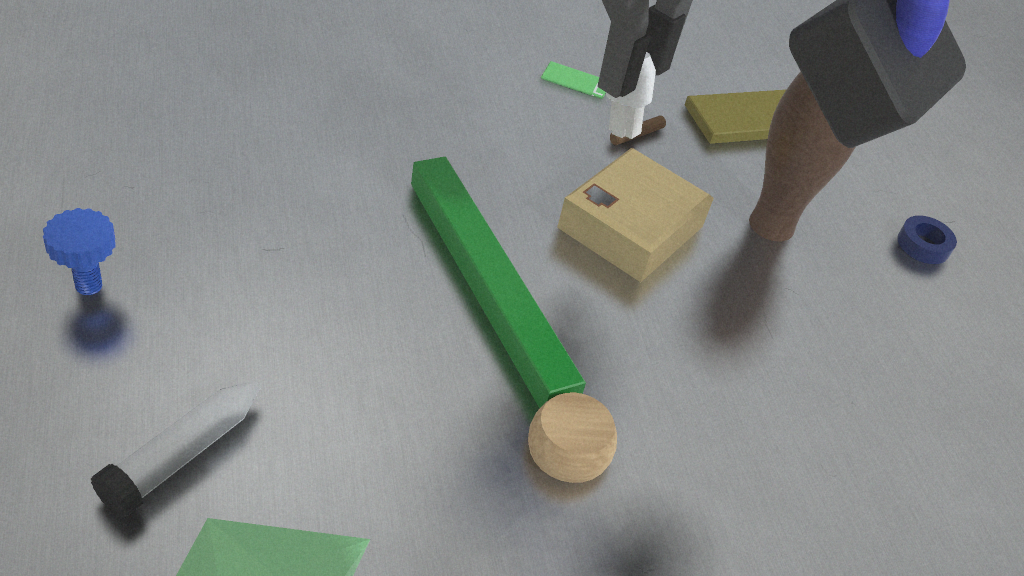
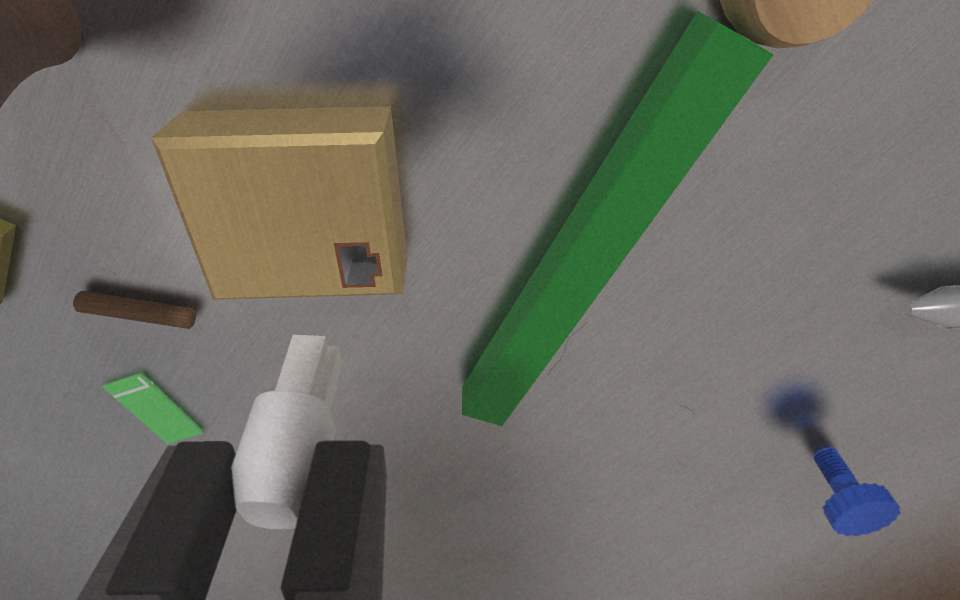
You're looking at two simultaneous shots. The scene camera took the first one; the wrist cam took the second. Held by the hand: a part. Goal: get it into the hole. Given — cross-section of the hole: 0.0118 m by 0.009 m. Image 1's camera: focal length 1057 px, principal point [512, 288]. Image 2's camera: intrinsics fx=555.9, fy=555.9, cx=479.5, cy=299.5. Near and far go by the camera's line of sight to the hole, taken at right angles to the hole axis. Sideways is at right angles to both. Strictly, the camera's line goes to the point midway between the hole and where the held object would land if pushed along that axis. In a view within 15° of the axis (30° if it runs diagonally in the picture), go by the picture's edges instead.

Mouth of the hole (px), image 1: [601, 195]
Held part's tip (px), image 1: [624, 131]
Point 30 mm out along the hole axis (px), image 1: [616, 141]
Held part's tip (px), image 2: [314, 351]
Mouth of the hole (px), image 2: [355, 265]
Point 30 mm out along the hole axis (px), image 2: [335, 342]
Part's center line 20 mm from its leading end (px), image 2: [290, 438]
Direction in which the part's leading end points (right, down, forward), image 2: [0.03, -0.75, 0.66]
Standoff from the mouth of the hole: 33.5 mm
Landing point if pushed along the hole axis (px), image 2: [341, 263]
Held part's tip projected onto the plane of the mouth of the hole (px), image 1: [607, 192]

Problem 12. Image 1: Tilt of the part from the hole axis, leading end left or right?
Right

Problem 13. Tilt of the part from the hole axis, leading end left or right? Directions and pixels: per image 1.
Right

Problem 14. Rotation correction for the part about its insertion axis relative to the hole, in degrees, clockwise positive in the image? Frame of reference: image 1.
-3

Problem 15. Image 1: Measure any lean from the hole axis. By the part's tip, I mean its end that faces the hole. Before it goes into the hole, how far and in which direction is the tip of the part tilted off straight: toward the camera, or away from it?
8° toward the camera

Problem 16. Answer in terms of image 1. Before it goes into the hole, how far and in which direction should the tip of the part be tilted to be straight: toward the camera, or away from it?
8° away from the camera

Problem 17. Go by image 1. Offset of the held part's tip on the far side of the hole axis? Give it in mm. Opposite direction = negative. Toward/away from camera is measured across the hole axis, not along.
2.9

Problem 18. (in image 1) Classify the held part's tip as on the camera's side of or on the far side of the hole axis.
Far side

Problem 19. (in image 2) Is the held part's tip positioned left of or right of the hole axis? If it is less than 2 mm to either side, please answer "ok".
Left
